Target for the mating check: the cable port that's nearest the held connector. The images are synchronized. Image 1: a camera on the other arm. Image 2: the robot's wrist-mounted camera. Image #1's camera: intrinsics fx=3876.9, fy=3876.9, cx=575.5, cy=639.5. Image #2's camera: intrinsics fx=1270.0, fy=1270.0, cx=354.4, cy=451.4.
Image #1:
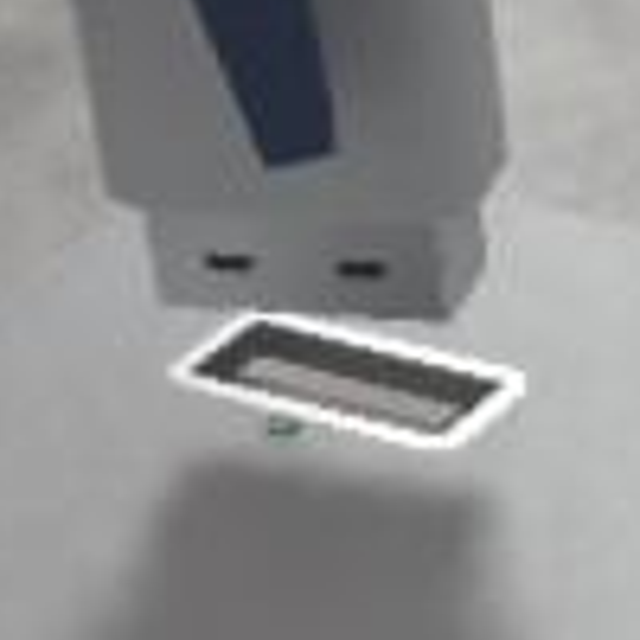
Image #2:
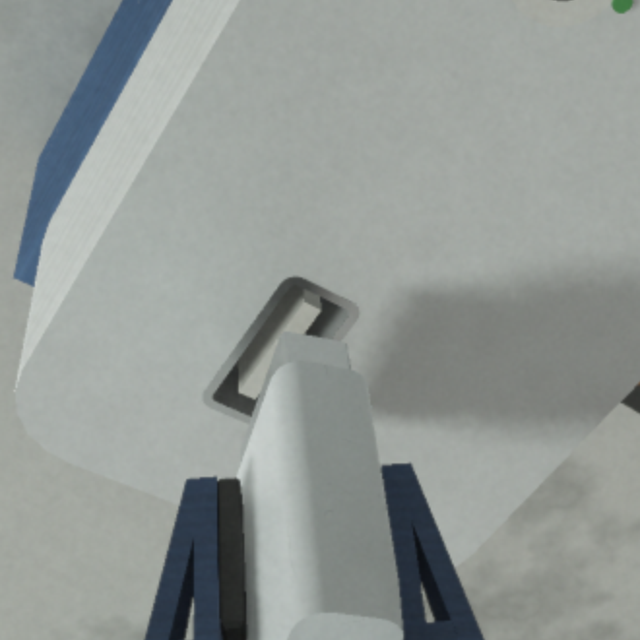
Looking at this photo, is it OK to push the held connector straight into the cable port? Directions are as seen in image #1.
No. Swing the held connector's back end 2° to the right, pivoting on its tip. Turn it 15° clockwise, as seen from its back end. Move the held connector 1 mm to the right and 1 mm further from the camera. Then slide it straight in.
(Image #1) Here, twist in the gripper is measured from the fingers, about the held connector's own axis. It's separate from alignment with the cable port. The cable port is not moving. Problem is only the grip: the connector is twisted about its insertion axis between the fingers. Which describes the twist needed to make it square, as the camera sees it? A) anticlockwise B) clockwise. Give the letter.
A
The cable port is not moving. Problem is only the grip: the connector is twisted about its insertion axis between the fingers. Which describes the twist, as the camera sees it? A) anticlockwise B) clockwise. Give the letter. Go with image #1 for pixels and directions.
B
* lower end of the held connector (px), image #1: (324, 285)
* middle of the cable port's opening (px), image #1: (346, 378)
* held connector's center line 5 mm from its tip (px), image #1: (312, 211)
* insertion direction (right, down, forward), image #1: [0.06, 0.84, 0.54]
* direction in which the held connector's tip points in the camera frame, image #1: [0.10, 0.82, 0.56]
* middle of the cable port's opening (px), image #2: (279, 356)
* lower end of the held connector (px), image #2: (291, 398)
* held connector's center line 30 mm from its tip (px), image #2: (311, 608)
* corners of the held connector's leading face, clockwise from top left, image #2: (281, 328), (349, 341), (301, 462), (238, 452)
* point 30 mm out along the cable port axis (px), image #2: (290, 542)
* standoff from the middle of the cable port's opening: 7 mm
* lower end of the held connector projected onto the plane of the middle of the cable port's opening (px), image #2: (289, 360)
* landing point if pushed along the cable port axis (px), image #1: (335, 388)
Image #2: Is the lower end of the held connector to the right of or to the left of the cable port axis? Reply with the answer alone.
right
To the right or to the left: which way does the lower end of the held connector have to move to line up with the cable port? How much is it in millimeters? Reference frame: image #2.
left, 1 mm
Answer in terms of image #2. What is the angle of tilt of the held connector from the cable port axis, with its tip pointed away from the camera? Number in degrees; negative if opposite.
-2
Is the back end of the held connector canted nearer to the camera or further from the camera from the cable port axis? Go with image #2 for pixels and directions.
further
